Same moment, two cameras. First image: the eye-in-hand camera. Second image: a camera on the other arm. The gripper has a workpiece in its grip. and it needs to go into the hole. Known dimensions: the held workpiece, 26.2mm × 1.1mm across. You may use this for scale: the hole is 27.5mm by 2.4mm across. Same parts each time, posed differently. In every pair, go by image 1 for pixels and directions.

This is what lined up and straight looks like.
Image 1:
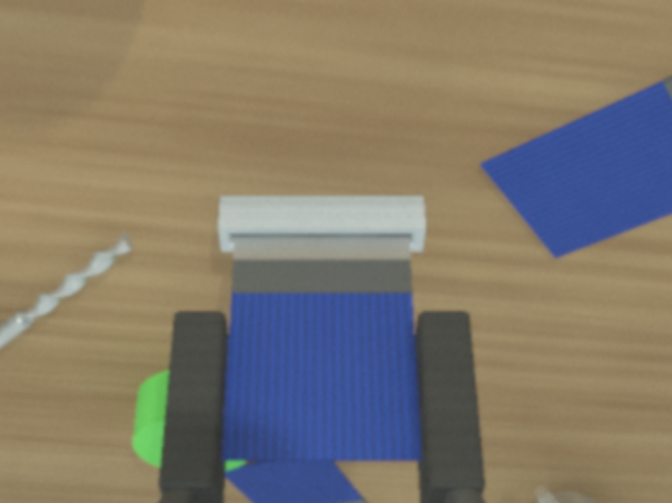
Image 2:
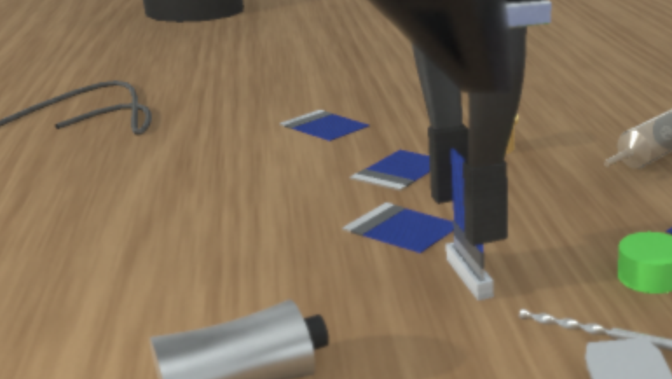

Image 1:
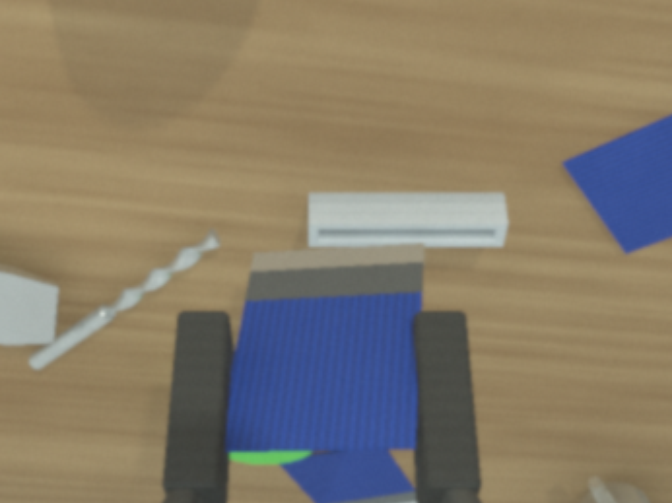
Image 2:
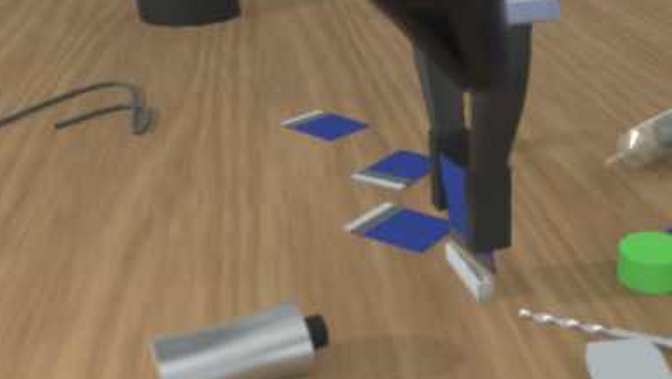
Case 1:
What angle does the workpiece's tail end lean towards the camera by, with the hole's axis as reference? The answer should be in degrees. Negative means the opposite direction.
8

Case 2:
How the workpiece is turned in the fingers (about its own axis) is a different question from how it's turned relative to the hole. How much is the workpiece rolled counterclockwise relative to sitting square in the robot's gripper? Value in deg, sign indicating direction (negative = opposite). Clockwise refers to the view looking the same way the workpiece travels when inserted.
10

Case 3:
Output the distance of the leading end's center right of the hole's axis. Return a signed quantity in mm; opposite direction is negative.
-10.7

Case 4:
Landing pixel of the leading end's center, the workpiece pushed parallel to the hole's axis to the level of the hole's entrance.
[337, 226]

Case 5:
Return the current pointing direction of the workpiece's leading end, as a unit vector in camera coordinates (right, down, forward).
[0.09, -0.78, 0.61]

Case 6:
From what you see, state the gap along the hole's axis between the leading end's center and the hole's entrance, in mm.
4.6

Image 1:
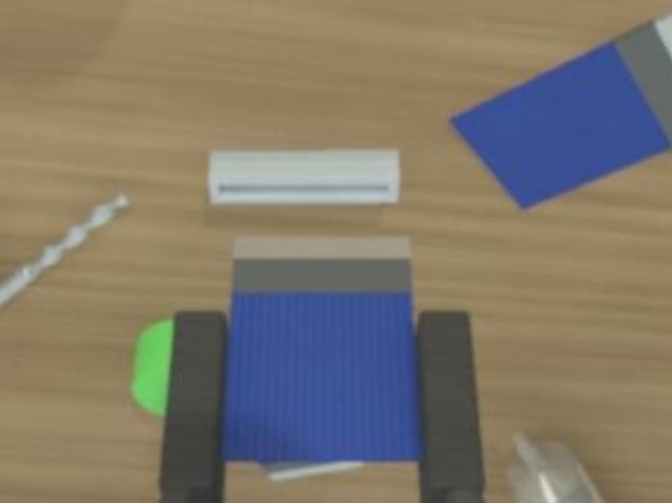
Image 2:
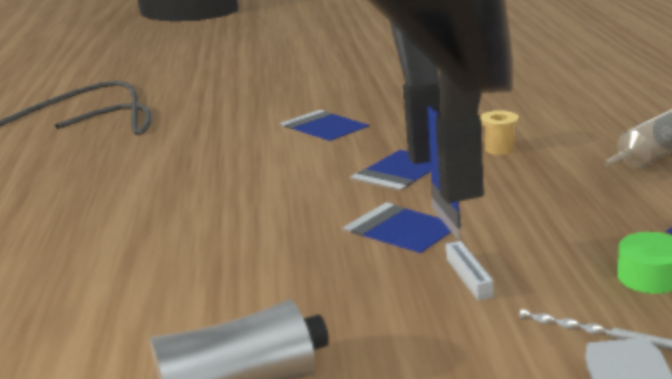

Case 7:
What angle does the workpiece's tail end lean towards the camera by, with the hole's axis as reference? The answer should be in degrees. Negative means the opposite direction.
0

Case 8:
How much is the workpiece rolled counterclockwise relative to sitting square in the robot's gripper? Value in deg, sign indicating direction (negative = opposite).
0

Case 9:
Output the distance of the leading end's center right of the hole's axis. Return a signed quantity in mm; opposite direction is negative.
2.8

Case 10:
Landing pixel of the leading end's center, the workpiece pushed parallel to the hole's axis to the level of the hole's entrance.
[321, 163]

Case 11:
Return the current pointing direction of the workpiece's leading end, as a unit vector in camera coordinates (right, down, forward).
[0.00, -0.87, 0.50]

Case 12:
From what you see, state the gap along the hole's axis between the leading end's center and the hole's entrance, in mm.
15.0

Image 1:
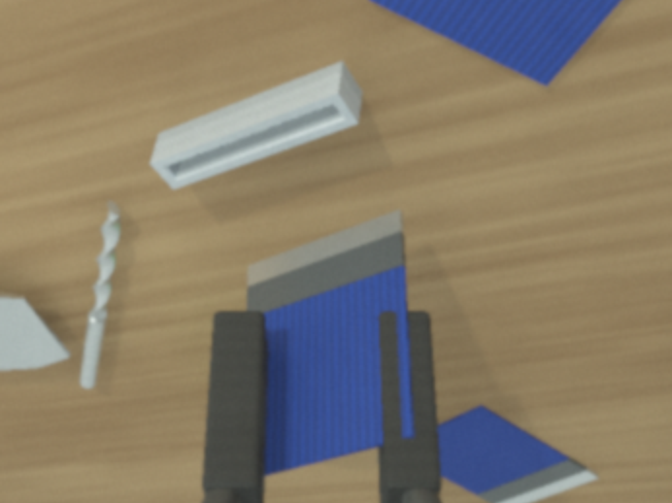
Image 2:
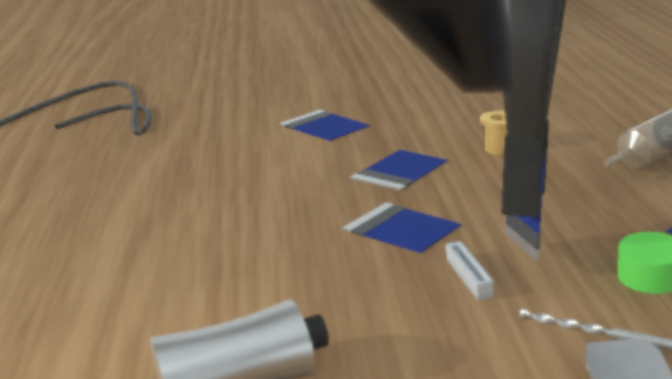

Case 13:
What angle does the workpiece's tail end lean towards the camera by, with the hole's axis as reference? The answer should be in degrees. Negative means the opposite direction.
-1

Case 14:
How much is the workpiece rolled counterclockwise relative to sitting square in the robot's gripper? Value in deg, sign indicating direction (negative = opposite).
30

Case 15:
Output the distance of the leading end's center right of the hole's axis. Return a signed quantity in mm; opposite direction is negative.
12.6

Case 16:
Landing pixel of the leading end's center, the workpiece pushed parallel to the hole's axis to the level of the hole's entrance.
[323, 234]

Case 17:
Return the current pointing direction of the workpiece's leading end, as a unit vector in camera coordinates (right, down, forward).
[0.00, -0.86, 0.51]

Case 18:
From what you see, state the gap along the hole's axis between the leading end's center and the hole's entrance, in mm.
1.2

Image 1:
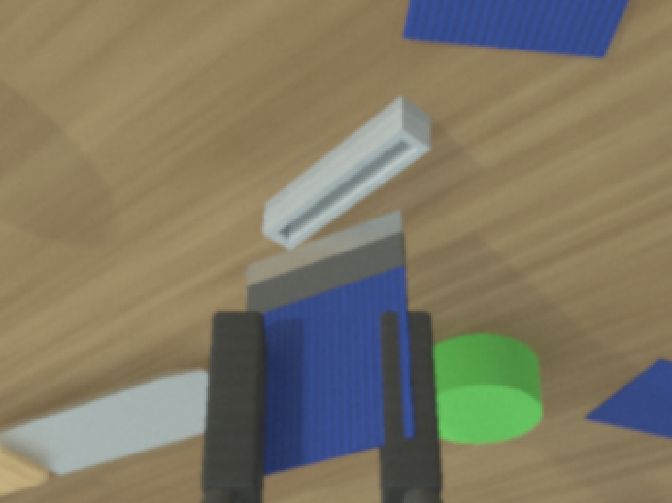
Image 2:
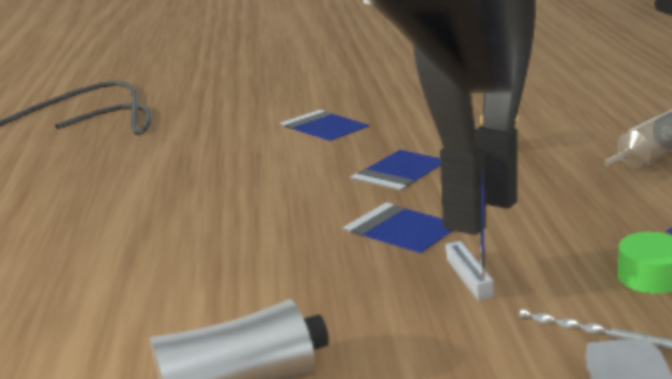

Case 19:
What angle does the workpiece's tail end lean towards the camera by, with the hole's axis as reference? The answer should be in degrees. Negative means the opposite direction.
1

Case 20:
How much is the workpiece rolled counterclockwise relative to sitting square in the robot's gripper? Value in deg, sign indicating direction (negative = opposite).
30

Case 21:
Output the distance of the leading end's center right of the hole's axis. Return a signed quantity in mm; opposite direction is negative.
-2.5

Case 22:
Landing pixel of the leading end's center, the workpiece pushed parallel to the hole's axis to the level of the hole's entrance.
[323, 223]

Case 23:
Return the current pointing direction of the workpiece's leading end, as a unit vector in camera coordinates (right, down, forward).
[0.00, -0.86, 0.51]

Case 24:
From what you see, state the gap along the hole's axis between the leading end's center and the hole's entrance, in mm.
3.2

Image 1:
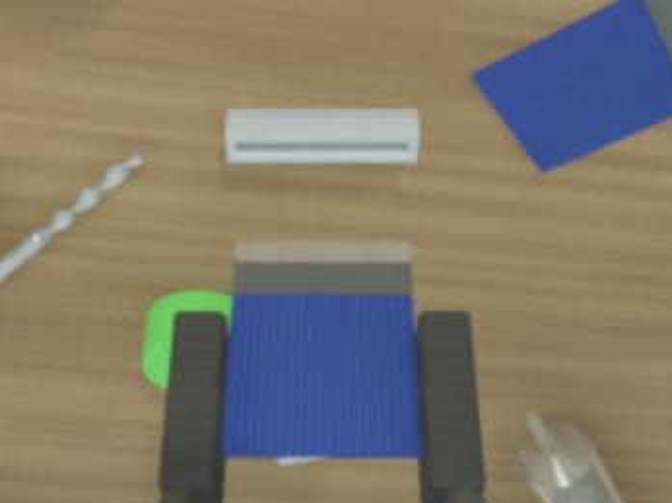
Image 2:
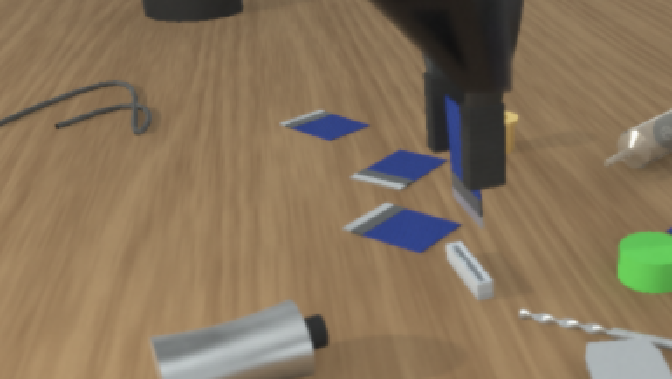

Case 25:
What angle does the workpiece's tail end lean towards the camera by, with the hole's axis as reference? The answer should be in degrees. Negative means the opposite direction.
3

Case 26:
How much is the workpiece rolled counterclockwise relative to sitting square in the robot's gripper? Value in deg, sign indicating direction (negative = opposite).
0

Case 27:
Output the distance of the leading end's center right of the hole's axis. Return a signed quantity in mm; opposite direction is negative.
0.1

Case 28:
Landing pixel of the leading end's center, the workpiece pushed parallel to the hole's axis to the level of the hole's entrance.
[322, 151]

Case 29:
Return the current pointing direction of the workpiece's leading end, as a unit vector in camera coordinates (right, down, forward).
[0.01, -0.83, 0.55]

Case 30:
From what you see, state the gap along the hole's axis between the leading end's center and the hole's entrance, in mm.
19.1
